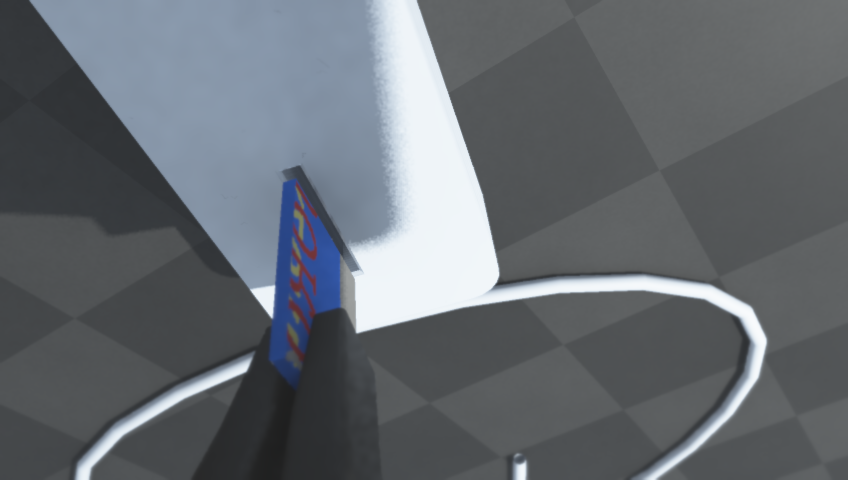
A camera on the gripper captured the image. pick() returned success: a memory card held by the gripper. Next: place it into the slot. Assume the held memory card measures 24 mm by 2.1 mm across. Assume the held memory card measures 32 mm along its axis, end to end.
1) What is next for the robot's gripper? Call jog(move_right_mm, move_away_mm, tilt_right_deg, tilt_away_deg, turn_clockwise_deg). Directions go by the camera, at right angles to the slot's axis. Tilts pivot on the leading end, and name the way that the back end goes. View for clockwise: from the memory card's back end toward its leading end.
jog(0.2, 0.0, 0, 0, 0)
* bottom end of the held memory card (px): [321, 233]
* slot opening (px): [323, 226]
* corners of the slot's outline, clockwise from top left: [281, 173], [299, 167], [359, 272], [343, 277]
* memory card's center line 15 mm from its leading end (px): [320, 306]
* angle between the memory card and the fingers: 17°
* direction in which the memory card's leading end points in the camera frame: [-0.09, -0.70, 0.70]
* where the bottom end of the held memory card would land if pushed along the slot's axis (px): [321, 226]
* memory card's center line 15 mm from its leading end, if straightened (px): [320, 306]
